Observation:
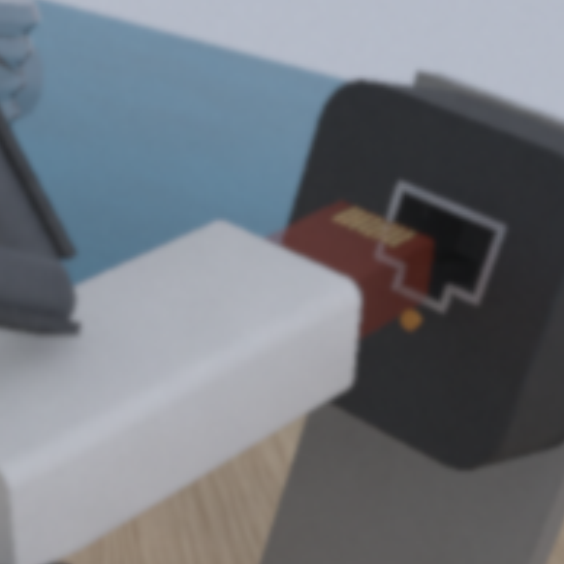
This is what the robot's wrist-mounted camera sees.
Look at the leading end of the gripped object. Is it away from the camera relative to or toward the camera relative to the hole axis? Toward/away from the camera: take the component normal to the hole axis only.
away
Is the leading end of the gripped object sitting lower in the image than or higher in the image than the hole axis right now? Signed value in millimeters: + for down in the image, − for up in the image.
1
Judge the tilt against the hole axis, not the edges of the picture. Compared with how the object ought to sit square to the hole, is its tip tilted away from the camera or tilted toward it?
Toward it
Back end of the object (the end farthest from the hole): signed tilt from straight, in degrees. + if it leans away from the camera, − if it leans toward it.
7.5°
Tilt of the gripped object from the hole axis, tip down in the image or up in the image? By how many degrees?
up, 17.9 degrees
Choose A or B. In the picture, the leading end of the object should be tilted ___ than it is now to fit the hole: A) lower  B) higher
A
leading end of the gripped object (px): (384, 249)
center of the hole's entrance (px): (438, 242)
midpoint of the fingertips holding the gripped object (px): (56, 449)
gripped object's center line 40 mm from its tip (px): (85, 407)
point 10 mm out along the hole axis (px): (383, 243)
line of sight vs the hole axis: 31.1 degrees
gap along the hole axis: 6 mm
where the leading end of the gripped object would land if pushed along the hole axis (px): (416, 248)
